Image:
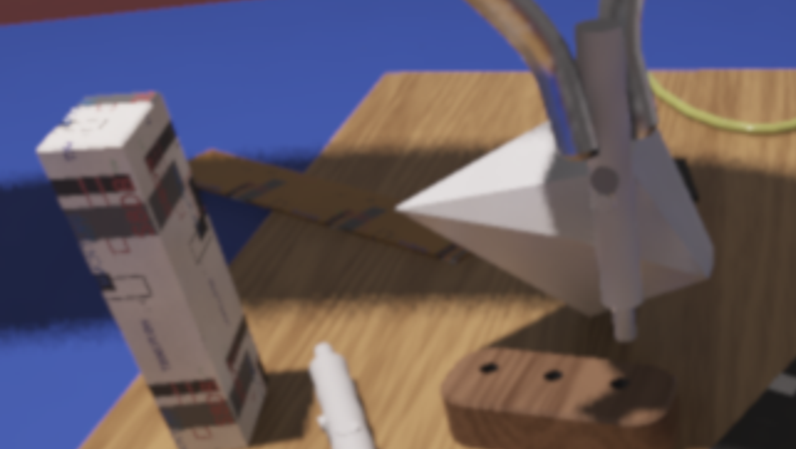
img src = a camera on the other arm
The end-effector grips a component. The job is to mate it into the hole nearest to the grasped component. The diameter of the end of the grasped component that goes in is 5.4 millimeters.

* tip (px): (625, 336)
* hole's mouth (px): (619, 383)
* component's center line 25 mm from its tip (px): (617, 248)
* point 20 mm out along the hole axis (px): (613, 320)
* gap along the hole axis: 17 mm
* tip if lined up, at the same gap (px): (614, 329)
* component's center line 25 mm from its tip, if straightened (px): (618, 249)
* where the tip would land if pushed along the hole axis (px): (630, 390)
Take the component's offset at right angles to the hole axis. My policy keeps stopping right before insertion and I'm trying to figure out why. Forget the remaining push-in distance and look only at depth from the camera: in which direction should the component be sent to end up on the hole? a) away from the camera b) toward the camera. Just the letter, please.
a
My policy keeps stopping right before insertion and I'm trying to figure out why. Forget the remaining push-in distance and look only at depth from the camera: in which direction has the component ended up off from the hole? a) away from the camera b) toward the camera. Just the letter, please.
b
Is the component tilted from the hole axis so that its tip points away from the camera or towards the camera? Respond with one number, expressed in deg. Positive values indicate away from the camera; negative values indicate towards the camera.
-1
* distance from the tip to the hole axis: 5 mm
